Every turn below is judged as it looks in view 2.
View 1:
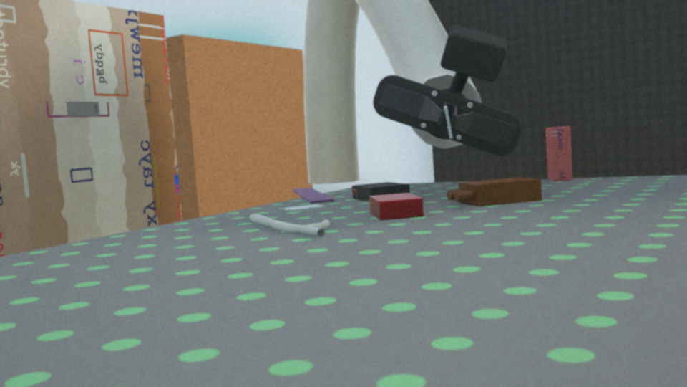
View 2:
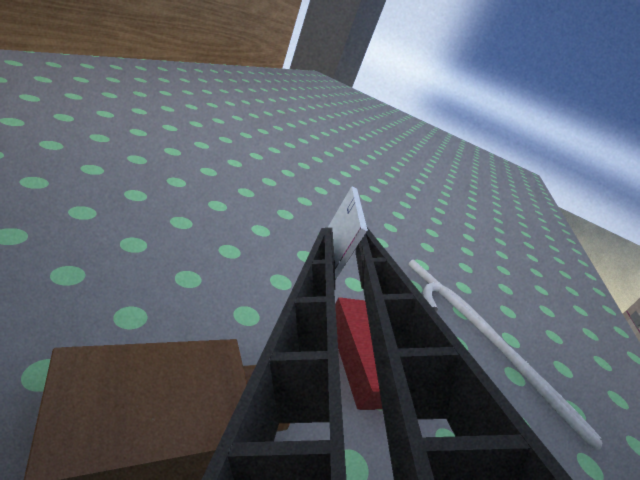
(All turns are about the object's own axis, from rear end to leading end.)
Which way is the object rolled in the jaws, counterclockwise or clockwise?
Clockwise
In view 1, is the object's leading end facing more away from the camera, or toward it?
Toward
